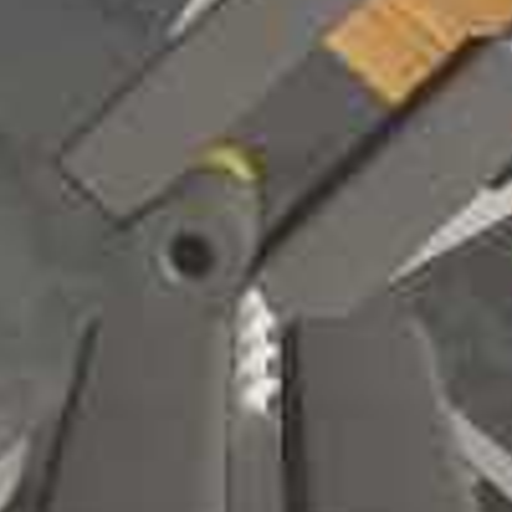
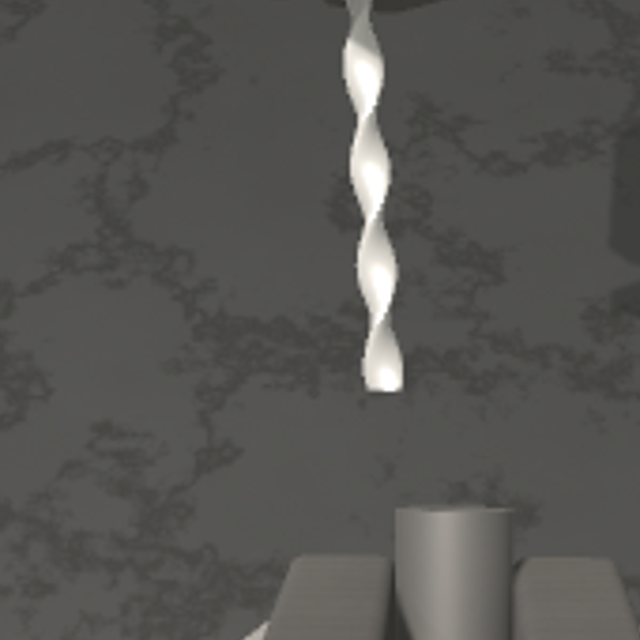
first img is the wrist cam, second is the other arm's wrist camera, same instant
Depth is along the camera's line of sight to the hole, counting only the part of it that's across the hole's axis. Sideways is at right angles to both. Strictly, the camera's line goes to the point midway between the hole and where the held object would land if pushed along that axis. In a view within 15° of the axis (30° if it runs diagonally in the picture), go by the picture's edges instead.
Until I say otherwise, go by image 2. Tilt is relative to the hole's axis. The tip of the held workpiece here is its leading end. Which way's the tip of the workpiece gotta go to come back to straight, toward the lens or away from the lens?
Toward

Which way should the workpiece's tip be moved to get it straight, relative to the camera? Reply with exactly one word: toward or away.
toward

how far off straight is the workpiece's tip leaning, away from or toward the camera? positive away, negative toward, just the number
+4°

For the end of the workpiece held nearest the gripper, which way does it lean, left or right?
left

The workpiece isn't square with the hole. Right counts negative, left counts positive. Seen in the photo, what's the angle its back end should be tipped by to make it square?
-4°

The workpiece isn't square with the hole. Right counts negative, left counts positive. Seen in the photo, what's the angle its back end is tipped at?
4°

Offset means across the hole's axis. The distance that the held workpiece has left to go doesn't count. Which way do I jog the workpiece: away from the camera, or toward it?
away

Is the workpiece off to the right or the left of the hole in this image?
The left
